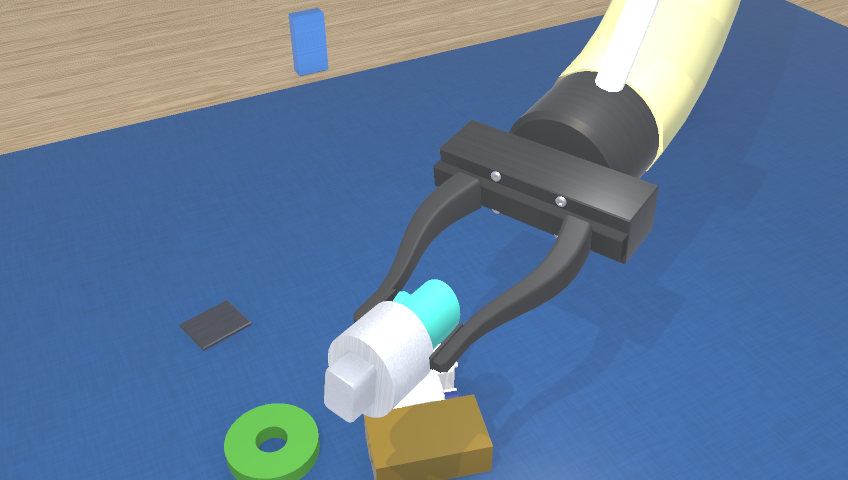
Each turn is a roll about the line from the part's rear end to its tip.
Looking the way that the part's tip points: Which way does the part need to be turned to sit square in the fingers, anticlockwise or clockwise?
clockwise
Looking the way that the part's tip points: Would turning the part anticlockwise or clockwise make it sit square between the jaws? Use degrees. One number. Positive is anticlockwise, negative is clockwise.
-6
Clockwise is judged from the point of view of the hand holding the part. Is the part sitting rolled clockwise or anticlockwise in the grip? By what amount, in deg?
6° anticlockwise
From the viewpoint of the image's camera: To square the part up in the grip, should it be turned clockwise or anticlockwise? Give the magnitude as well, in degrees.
6° anticlockwise
